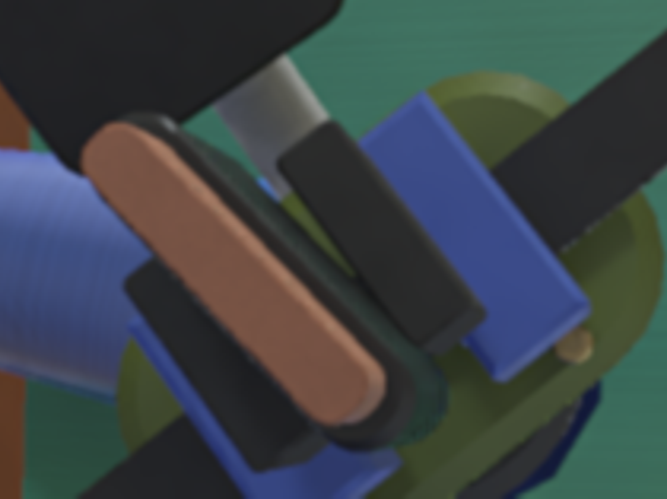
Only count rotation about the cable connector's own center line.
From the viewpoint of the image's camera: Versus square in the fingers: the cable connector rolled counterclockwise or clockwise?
Counterclockwise
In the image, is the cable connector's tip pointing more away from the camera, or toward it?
Toward
